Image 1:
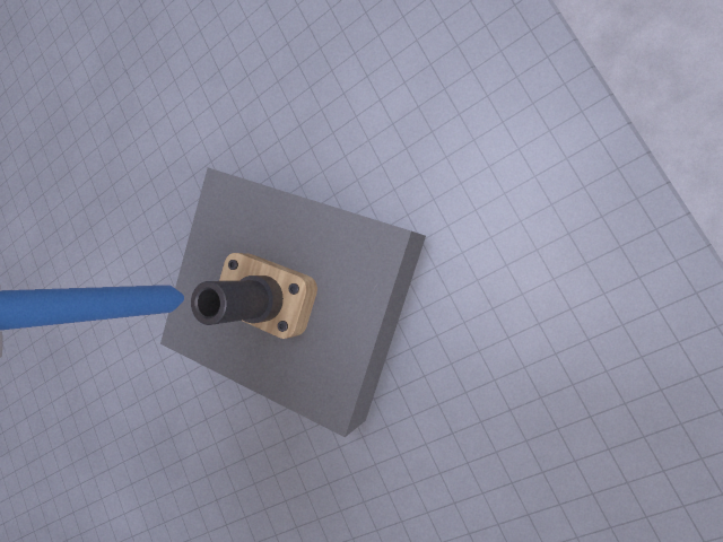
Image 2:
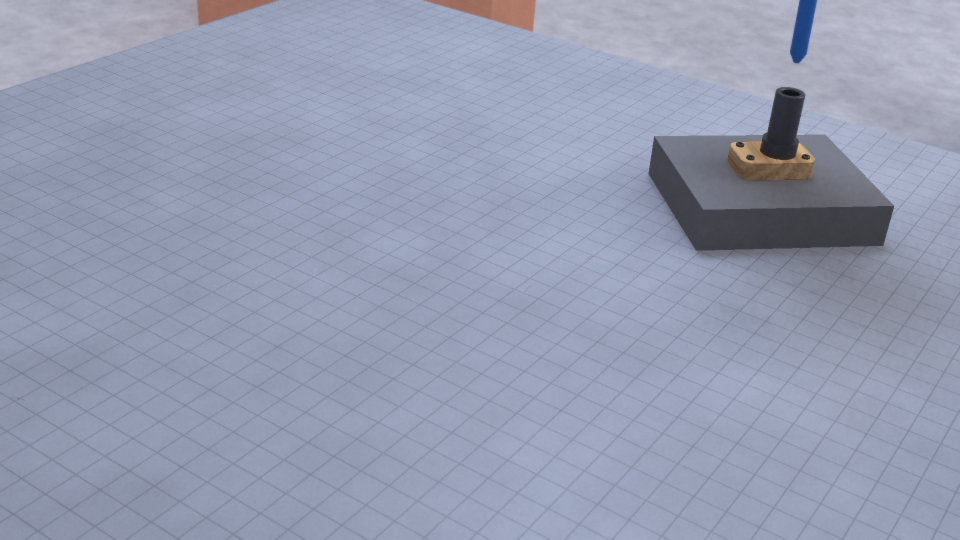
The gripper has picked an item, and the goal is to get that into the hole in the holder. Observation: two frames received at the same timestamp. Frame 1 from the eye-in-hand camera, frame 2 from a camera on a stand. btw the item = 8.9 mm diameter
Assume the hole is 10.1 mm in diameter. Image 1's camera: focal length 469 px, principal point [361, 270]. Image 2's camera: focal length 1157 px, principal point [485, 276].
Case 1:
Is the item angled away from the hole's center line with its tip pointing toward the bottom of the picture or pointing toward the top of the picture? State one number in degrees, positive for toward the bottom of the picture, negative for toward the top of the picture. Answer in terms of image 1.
0

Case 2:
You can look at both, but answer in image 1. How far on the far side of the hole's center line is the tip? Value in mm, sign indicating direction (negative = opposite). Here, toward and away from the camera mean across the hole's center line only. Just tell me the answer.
-2.4

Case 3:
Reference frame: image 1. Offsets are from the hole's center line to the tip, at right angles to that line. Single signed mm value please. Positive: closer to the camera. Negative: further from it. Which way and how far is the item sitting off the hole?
2.4

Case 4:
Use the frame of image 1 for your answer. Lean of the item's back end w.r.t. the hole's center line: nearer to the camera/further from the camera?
Further
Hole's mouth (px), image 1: [207, 303]
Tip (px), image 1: [180, 298]
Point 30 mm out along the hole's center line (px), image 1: [140, 308]
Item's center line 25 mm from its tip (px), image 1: [113, 302]
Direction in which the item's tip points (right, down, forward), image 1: [0.40, 0.00, 0.92]
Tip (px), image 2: [796, 62]
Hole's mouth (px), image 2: [790, 92]
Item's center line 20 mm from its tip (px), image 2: [803, 26]
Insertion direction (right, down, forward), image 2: [-0.06, 0.85, 0.52]
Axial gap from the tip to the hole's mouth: 15.8 mm
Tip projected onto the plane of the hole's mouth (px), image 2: [790, 89]
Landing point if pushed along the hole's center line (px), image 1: [212, 295]

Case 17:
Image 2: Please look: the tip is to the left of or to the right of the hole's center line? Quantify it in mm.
0.3 mm left
